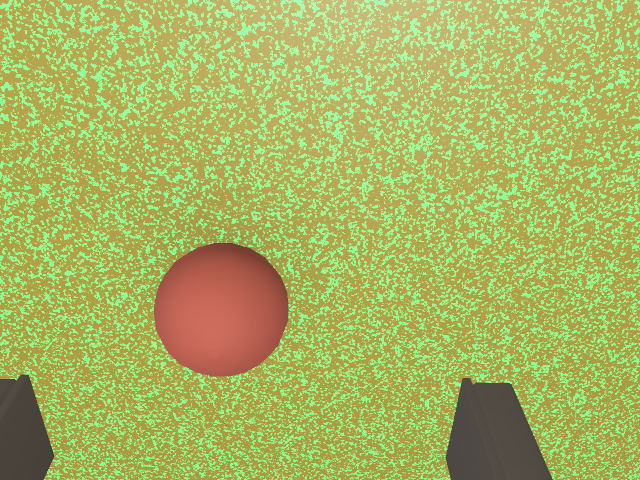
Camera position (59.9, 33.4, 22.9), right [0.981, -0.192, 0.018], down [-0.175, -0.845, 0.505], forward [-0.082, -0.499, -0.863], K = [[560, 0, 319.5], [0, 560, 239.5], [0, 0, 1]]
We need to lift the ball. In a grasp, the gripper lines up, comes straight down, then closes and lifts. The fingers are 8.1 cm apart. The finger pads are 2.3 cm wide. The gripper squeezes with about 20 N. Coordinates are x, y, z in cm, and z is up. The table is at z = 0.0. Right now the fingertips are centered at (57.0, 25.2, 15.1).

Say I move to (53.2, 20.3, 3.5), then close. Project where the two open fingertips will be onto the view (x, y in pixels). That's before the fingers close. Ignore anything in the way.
(121, 295) and (312, 298)

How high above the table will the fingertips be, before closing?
3.5 cm

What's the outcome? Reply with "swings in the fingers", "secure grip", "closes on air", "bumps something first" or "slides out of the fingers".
secure grip

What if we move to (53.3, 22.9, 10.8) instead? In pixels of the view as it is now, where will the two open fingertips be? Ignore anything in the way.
(18, 375) and (299, 377)
